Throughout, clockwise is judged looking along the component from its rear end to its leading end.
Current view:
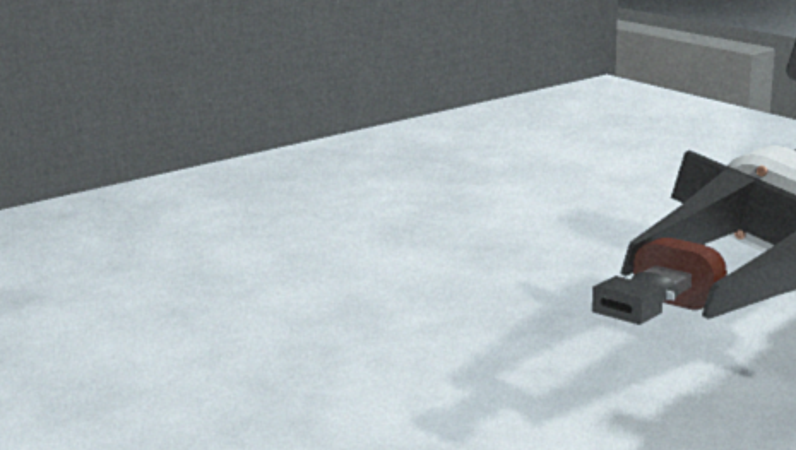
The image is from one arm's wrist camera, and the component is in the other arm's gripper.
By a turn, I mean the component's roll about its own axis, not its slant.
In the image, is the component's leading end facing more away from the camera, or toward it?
Toward
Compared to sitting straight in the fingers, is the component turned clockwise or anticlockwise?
Clockwise
